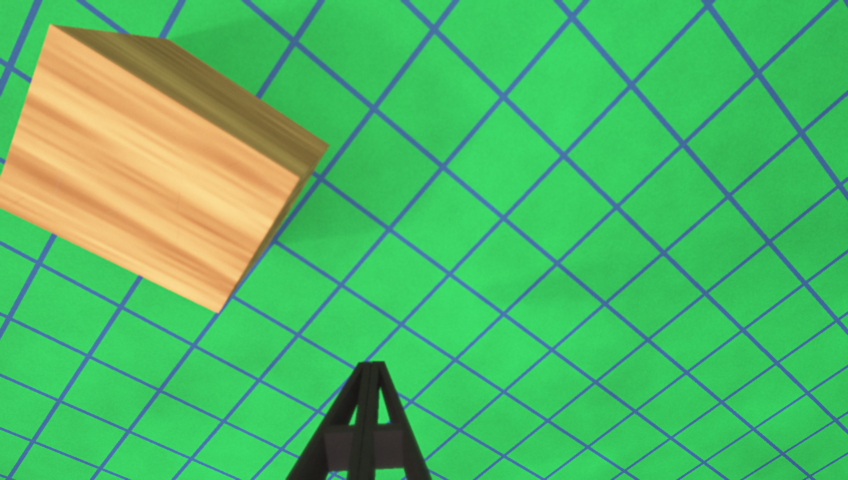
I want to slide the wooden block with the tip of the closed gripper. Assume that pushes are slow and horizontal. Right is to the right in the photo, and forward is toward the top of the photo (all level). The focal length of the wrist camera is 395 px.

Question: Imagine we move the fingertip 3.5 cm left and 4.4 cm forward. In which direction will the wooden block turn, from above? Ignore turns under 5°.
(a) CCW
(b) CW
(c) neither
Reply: c

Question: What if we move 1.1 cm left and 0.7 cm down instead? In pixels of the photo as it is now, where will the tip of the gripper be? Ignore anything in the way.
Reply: (339, 357)

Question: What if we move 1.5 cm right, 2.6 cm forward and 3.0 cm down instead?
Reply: (416, 250)
